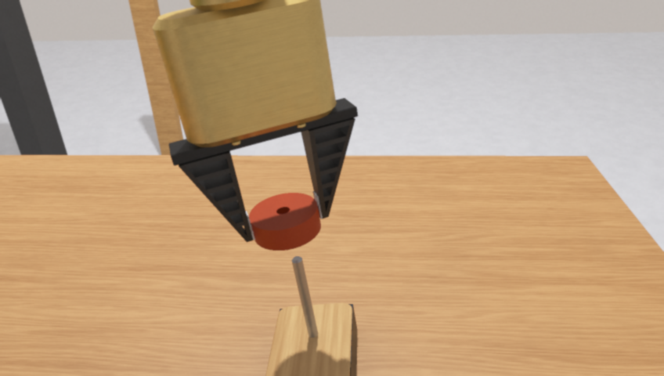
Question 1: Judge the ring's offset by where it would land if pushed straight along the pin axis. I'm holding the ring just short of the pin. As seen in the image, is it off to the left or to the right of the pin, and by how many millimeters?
To the left, 2 mm

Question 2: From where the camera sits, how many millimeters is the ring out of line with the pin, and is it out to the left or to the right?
2 mm, to the left

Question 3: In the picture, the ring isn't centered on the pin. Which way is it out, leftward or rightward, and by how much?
Leftward, 2 mm
